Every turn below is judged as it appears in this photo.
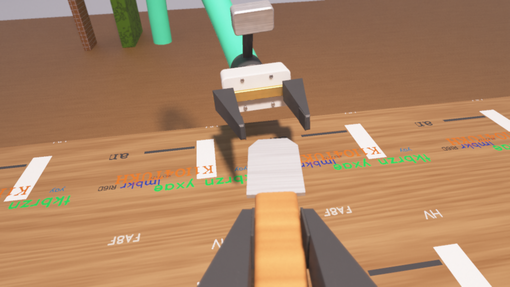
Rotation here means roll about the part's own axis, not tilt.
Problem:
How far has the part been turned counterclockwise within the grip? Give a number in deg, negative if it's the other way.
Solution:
+3
